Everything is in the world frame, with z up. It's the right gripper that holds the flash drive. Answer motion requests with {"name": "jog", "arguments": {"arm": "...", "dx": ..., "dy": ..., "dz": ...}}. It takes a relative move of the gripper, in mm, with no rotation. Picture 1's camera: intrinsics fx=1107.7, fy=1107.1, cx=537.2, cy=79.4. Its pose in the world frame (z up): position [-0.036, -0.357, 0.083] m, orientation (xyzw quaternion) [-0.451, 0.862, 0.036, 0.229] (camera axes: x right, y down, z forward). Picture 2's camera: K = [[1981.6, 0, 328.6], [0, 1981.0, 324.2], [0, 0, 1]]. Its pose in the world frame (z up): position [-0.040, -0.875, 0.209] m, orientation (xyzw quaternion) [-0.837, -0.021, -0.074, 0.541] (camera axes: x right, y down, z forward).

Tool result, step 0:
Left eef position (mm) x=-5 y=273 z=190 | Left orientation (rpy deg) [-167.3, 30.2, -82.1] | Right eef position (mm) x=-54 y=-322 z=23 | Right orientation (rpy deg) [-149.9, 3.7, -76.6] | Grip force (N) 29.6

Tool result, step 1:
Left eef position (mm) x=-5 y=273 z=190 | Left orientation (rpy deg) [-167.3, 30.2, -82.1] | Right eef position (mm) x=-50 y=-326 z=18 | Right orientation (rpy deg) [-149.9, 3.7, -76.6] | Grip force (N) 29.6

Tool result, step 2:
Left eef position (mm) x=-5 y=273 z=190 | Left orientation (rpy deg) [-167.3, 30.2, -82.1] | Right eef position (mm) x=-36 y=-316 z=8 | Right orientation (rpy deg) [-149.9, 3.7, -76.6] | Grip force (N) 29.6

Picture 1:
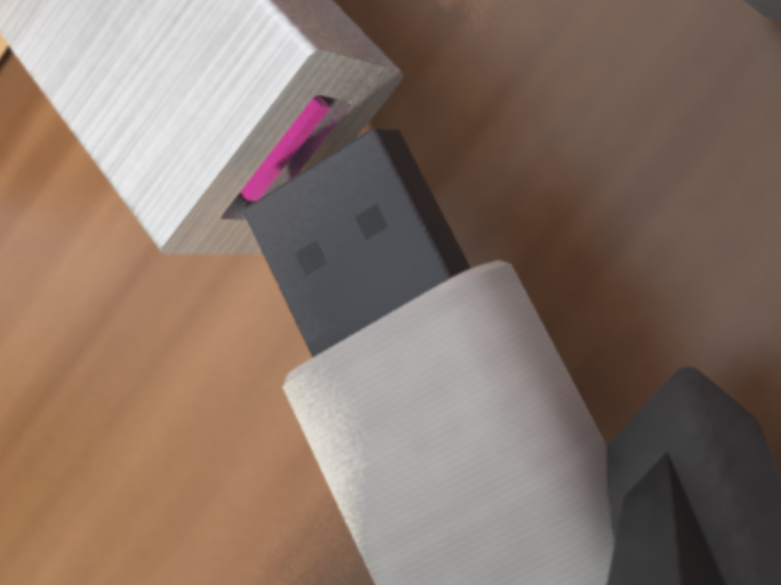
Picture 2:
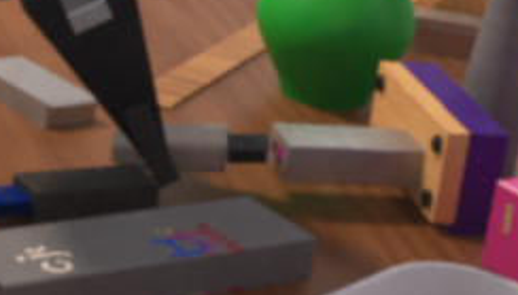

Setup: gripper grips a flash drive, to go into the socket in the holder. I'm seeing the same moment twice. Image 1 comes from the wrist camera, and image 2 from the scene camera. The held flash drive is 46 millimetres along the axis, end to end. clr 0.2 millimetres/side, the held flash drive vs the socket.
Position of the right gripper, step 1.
x=-50 y=-326 z=18
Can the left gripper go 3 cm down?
{"name": "jog", "arguments": {"arm": "left", "dx": 0, "dy": 0, "dz": -30}}
